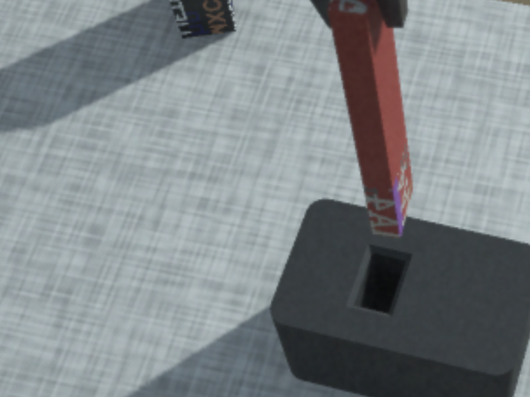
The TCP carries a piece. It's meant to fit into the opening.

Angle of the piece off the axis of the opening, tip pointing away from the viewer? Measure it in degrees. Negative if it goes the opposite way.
-1
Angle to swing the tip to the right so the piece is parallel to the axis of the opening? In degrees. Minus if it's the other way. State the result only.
-2
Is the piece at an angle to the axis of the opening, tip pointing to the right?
yes
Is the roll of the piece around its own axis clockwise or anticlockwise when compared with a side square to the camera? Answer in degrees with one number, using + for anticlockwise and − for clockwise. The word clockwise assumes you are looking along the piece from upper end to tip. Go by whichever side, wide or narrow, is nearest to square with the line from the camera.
-20
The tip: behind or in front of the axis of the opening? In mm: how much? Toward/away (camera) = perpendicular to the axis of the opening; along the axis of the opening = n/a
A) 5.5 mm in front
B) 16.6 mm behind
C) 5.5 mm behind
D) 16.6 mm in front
A
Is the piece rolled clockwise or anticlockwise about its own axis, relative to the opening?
anticlockwise
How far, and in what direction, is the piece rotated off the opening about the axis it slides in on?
4 degrees counterclockwise
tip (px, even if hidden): (393, 212)
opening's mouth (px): (379, 279)
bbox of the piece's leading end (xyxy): [376, 188, 410, 236]
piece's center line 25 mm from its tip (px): (382, 147)
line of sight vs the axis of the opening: 32°
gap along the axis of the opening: 39.9 mm
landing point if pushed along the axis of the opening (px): (401, 293)
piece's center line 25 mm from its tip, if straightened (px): (387, 148)
